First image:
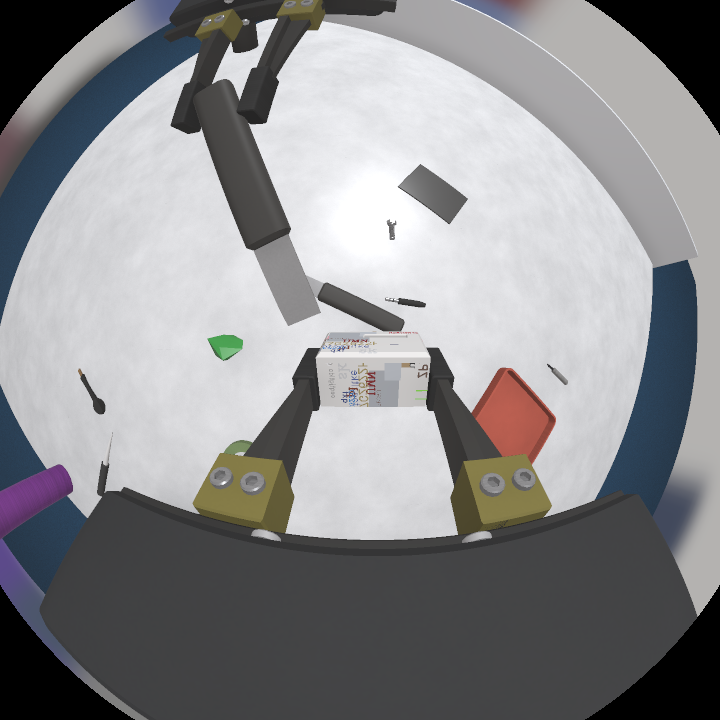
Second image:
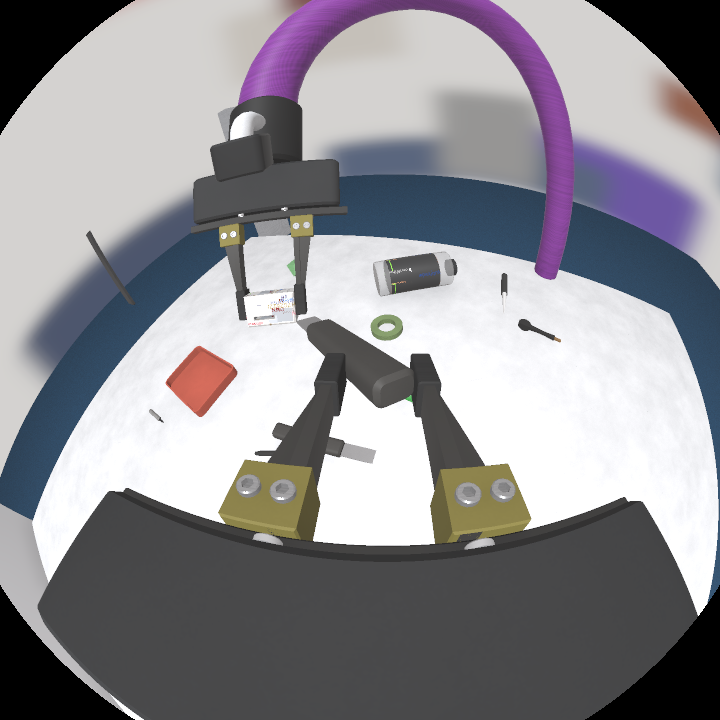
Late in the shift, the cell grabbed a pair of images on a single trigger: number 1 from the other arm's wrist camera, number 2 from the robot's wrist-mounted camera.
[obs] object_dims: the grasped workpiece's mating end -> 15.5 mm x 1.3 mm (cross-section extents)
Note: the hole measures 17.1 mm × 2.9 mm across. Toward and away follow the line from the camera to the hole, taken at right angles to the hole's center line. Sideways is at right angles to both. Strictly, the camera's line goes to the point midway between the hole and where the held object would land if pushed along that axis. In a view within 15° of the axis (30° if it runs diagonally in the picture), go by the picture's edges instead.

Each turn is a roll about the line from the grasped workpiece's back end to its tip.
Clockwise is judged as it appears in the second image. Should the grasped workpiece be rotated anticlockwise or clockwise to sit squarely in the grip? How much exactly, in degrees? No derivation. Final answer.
clockwise, 6°

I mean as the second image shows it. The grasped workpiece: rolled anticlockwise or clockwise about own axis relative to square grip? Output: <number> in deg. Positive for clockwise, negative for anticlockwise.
-6

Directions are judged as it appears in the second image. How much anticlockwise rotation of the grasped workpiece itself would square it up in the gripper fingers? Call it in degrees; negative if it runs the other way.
-6

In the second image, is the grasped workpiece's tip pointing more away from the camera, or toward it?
away
